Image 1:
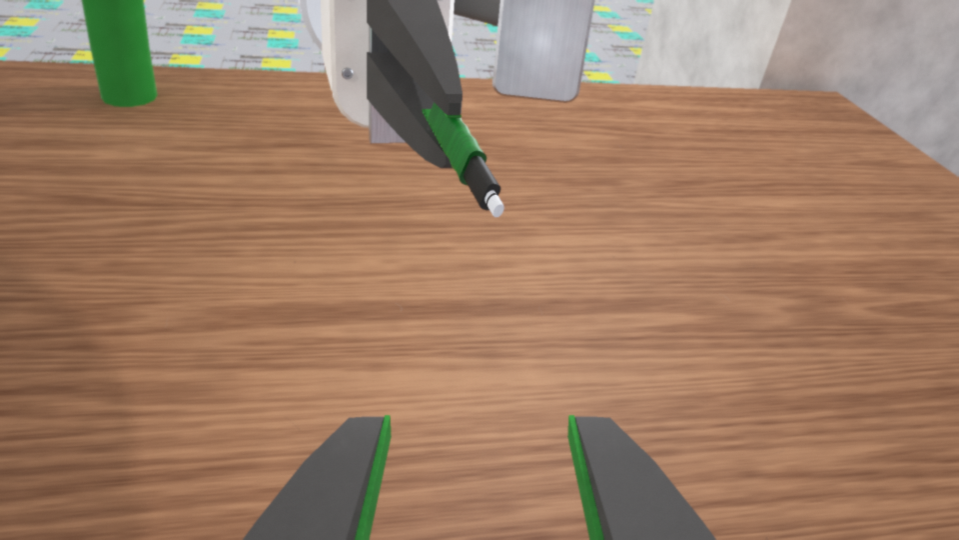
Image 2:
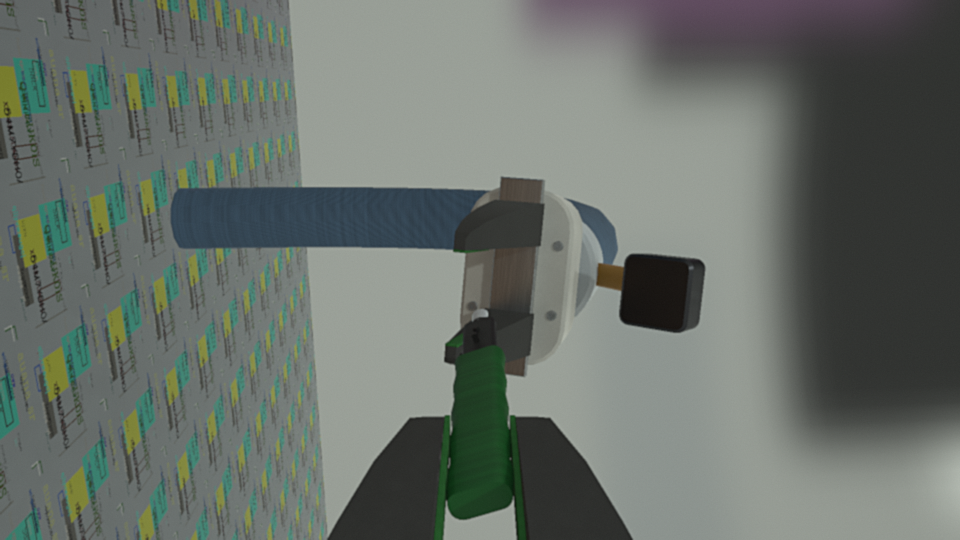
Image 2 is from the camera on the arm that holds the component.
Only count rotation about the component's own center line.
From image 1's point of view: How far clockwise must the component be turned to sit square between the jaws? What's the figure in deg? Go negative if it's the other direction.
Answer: -20
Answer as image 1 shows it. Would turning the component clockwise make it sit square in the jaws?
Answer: no
